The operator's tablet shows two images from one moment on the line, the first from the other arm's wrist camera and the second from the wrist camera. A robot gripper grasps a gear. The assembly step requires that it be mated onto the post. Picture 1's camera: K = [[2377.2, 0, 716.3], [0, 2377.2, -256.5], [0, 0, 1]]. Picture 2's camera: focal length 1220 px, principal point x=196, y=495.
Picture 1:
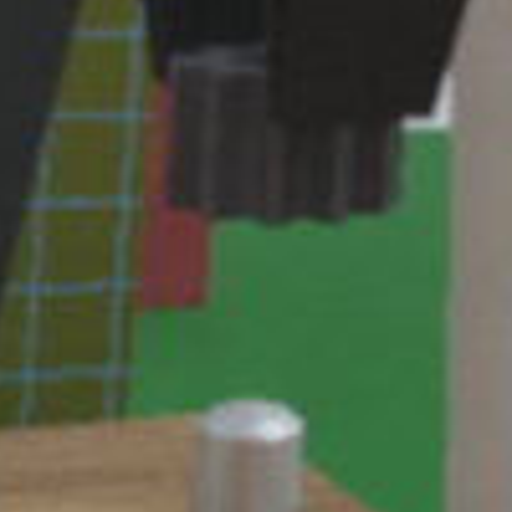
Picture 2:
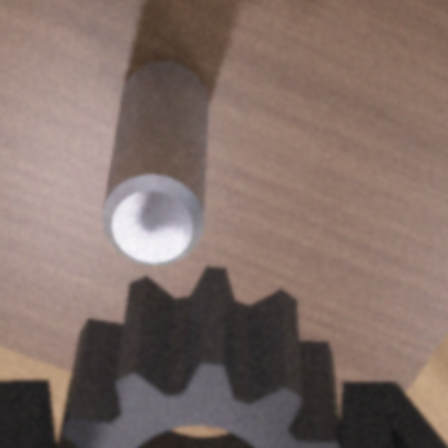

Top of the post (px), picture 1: x=249, y=412
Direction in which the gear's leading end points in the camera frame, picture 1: [-0.04, 1.00, 0.01]
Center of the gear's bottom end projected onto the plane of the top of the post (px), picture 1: x=268, y=395
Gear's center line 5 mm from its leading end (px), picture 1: x=284, y=158
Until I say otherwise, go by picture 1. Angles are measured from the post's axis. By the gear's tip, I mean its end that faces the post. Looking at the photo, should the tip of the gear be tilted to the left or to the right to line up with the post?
To the left.
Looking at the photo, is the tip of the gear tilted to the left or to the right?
To the right.
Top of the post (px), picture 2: x=152, y=227
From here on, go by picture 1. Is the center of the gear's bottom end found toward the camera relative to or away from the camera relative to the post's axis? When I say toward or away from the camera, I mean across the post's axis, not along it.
Away
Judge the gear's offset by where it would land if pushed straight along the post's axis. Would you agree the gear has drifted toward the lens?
No
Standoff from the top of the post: 22.2 mm
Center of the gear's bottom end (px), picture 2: x=202, y=383
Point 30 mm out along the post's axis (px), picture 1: x=269, y=144
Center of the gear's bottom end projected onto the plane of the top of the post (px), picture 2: x=206, y=266
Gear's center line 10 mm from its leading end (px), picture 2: x=199, y=443
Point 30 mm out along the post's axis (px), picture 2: x=136, y=389
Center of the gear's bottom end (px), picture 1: x=282, y=201
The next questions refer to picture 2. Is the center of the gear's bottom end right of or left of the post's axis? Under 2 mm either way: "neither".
Right
